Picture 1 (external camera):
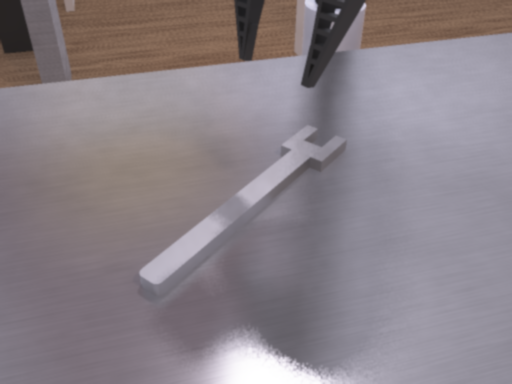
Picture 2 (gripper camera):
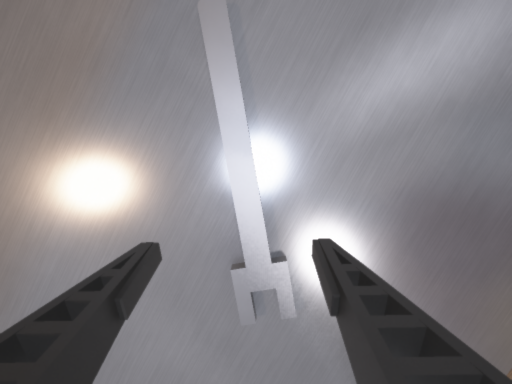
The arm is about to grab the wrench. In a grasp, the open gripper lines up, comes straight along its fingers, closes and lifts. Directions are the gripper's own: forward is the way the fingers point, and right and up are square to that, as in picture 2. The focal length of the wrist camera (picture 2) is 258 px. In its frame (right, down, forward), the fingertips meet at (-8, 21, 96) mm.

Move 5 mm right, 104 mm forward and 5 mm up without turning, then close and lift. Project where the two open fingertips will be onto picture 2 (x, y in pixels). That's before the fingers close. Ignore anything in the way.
(215, 164) and (291, 162)

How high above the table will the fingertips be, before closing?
9 mm

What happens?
It's held firmly, and lifts cleanly.

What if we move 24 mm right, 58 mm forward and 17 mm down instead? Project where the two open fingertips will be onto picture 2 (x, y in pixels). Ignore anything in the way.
(238, 218) and (331, 216)

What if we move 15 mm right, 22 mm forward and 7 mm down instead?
(211, 236) and (333, 233)

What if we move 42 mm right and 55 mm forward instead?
(268, 193) and (367, 191)

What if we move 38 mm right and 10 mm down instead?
(264, 271) and (410, 268)

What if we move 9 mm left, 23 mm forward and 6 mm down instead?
(161, 233) and (280, 230)

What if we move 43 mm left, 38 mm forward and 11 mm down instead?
(109, 229) and (213, 226)

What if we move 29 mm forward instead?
(182, 215) and (299, 212)

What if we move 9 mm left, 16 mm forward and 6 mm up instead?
(150, 216) and (283, 213)
